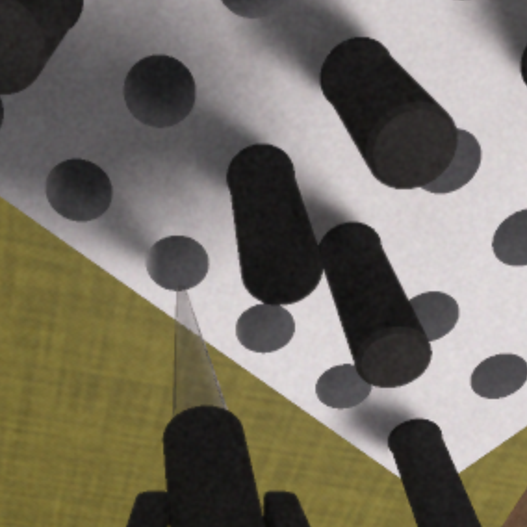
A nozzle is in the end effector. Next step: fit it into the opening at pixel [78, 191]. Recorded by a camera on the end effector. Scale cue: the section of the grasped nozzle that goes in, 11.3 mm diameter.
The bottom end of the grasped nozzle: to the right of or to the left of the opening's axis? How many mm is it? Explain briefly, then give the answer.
Tip at (181, 288), opening at (78, 191)
Gap along the axis ≈ 5.5 mm
Pushed straight in, it lands at (181, 277)
Its miss has a component of 113.1 px to the right
Scale that way ≈ 4.22 px/mm
Offset = 113.1 / 4.22 = 26.8 mm
Answer: right, 26.8 mm
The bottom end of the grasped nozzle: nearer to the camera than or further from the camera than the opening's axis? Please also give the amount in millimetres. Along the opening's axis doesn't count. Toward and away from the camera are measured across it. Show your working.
Tip at (181, 288), opening at (78, 191)
Gap along the axis ≈ 5.5 mm
Pushed straight in, it lands at (181, 277)
Its miss has a component of 70.3 px further from the camera
Scale that way ≈ 3.78 px/mm
Offset = 70.3 / 3.78 = 18.6 mm
Answer: further, 18.6 mm
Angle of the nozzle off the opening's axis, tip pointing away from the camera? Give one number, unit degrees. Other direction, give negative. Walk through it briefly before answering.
If it were straight, the nozzle would be seen about 31° from end-on
It's seen about 30° from end-on
Its back end leans 31 - 30 = 1° nearer to the camera, so its tip points further from the camera
Answer: 1
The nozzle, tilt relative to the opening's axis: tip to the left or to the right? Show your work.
Tip at (181, 288)
50 mm back along its center line: (201, 423)
If it were straight, that would be at (179, 428)
The difference has a component of 20.7 px to the right
At about 5.47 px/mm, that's 20.7 / 5.47 = 3.8 mm
Its back end leans asin(3.8 / 50) = 4° that way, so its tip points to the left
Answer: left
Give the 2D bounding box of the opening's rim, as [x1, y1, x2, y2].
[45, 158, 112, 221]
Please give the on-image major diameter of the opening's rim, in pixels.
68 px
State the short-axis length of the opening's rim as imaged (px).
61 px
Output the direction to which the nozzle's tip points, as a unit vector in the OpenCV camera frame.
[-0.08, -0.52, 0.85]
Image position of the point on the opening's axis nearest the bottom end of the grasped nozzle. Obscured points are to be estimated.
(75, 200)
